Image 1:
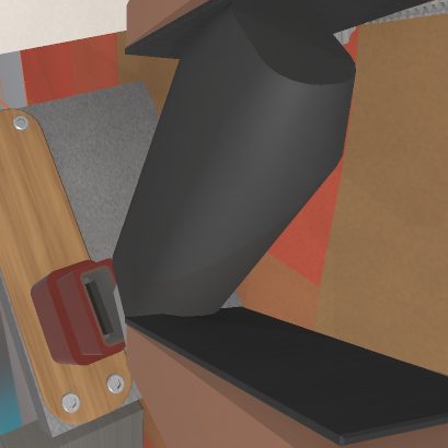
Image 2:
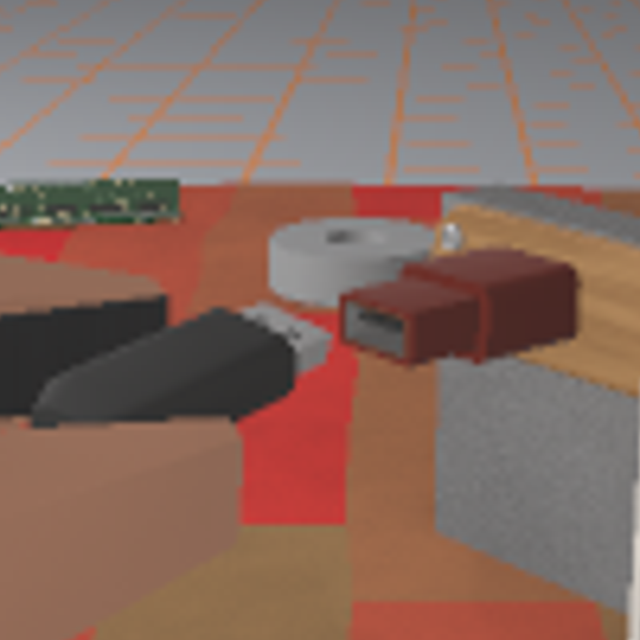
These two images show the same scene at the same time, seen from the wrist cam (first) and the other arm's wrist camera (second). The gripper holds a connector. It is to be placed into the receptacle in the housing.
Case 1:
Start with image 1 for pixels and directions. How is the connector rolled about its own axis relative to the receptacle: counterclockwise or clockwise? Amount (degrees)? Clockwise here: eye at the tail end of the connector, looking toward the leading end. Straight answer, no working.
Clockwise, 15 degrees
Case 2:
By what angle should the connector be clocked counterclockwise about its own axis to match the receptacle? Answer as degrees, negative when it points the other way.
15
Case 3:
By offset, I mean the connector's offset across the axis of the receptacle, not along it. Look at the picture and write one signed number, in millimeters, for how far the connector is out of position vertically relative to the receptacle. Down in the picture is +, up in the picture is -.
+4.2 mm
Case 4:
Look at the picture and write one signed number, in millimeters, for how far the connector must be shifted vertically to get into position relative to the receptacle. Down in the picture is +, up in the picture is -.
-4.2 mm
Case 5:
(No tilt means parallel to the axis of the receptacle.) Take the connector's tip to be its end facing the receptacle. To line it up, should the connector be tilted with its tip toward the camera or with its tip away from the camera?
Tilt it 4° with its tip toward the camera.
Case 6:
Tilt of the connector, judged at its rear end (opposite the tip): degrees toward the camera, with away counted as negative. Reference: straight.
4°
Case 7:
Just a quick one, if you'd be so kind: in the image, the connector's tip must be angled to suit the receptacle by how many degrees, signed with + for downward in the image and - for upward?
-20°
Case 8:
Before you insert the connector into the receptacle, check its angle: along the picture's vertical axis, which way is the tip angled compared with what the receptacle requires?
Down
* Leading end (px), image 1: [135, 325]
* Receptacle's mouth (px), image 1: [107, 305]
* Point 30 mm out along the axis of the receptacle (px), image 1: [185, 282]
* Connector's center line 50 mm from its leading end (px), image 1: [272, 65]
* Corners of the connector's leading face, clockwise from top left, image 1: [112, 291], [139, 289], [159, 362], [130, 366]
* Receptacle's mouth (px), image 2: [375, 329]
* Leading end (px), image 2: [294, 331]
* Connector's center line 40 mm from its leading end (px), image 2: [127, 410]
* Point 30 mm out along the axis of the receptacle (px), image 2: [204, 371]
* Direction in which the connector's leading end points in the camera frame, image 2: [0.32, -0.35, 0.88]
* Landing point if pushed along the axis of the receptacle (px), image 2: [356, 316]
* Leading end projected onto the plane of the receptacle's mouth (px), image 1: [110, 329]
